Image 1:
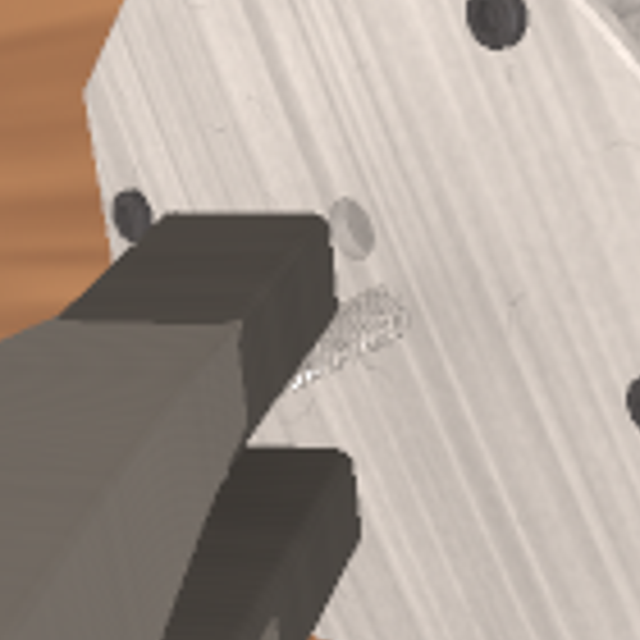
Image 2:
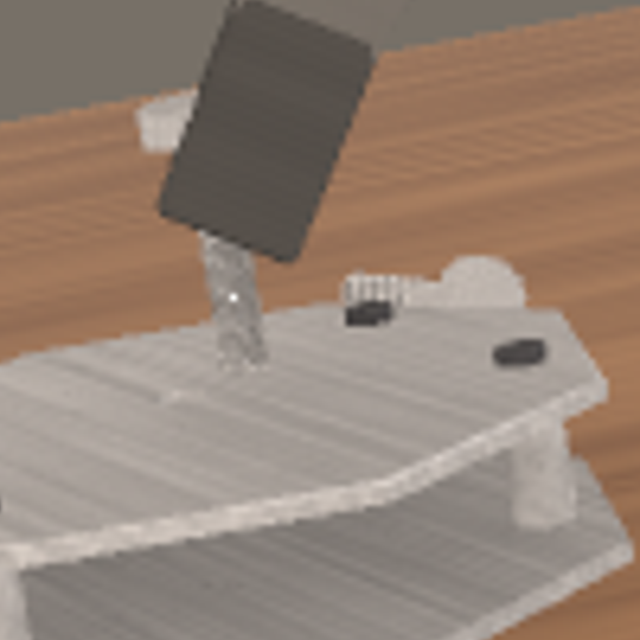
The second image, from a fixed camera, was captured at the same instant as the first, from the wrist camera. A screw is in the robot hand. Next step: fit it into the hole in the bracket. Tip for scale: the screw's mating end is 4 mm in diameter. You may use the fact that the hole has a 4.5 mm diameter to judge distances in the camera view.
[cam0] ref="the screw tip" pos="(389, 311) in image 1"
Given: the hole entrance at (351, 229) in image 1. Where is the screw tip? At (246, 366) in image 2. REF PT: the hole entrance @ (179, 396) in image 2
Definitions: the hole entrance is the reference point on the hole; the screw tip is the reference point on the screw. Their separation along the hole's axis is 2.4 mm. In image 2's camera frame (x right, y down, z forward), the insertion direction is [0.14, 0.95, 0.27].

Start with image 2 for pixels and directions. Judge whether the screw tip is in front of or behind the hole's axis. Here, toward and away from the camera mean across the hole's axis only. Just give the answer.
in front
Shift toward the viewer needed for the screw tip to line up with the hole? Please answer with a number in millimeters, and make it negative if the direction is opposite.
-4
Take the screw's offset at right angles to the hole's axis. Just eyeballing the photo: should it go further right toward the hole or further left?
It should go further left.
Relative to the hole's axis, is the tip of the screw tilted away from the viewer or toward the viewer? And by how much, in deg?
away, 1 deg
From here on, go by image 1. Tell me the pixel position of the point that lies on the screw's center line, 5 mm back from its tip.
(335, 337)
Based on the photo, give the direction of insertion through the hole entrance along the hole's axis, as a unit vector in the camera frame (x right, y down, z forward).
[0.55, -0.31, 0.78]
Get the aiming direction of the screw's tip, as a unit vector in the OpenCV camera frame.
[0.54, -0.33, 0.77]
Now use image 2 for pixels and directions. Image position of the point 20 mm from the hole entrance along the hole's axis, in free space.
(133, 145)
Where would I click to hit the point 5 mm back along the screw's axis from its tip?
(235, 303)
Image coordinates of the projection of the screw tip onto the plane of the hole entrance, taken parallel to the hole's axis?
(251, 397)
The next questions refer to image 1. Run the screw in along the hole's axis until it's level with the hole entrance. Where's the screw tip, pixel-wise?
(415, 299)
